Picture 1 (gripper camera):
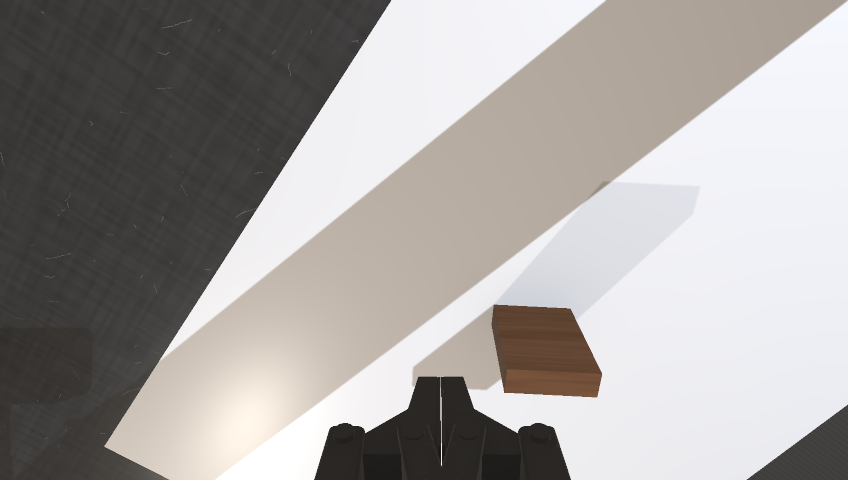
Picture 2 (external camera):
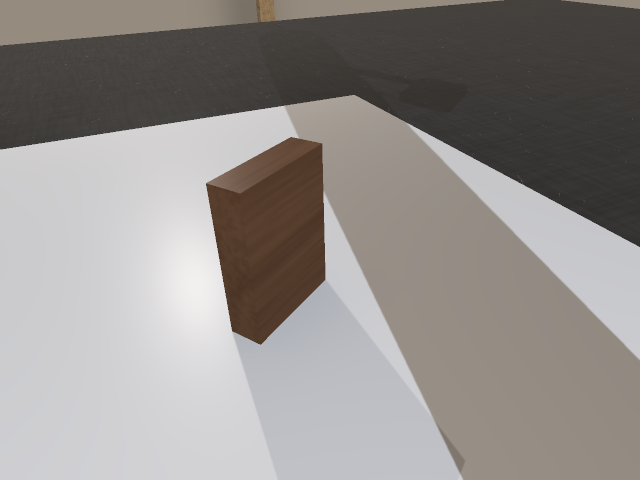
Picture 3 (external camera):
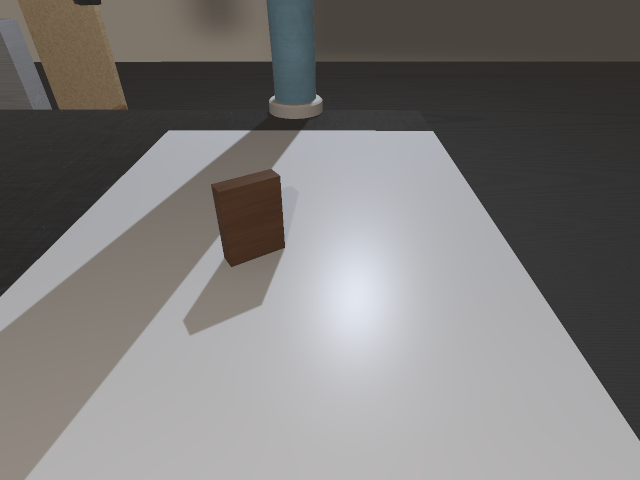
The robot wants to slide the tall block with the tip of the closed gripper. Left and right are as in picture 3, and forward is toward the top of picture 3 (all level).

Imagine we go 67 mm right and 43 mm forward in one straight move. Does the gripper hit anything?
No.
